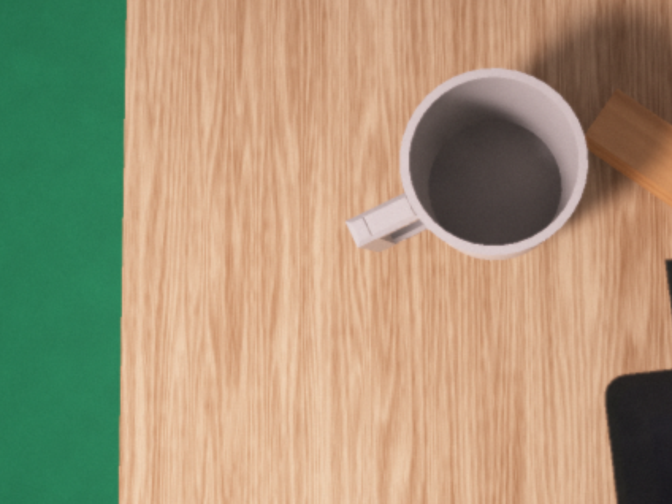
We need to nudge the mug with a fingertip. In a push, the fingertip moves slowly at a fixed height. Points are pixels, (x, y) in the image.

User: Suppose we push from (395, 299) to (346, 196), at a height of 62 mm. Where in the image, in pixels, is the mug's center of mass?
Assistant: (482, 183)

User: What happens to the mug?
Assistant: It slides, and turns clockwise by about 30° (seen from above).
